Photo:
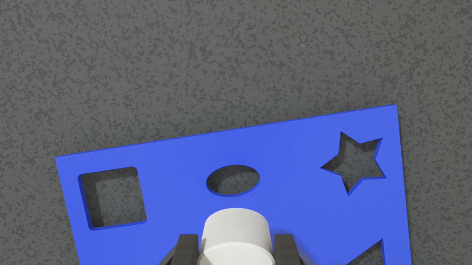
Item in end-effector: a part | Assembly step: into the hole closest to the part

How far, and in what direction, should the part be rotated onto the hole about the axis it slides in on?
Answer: 9 degrees counterclockwise
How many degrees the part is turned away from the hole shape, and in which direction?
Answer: 9° clockwise
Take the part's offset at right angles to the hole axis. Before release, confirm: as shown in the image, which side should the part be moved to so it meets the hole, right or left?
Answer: Left
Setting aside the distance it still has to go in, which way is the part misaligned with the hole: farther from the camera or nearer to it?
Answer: Farther
